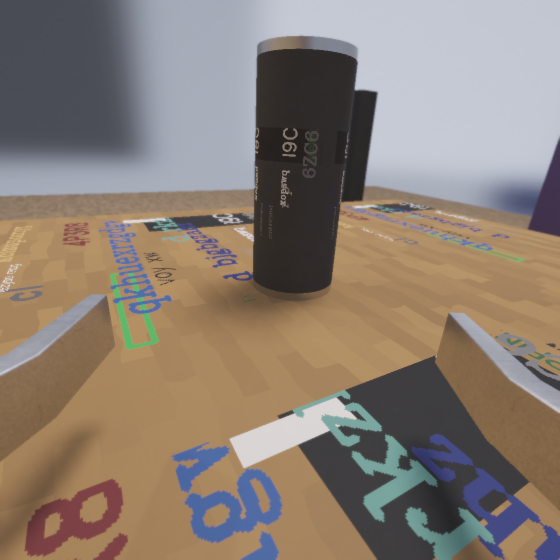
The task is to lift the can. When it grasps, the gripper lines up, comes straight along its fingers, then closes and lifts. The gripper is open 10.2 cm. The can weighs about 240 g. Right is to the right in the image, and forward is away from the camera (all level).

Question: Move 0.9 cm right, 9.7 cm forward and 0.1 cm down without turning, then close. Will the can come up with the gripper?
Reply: No

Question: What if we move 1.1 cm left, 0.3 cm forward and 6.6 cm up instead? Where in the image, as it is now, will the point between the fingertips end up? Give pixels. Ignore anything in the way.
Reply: (241, 86)

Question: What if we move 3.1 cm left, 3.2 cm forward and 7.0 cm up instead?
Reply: (187, 79)

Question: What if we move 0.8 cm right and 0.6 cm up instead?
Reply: (302, 313)

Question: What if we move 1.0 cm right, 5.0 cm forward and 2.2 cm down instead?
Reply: (296, 314)

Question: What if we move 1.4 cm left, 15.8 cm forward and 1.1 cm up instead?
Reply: (259, 202)

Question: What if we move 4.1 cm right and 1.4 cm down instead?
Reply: (400, 370)
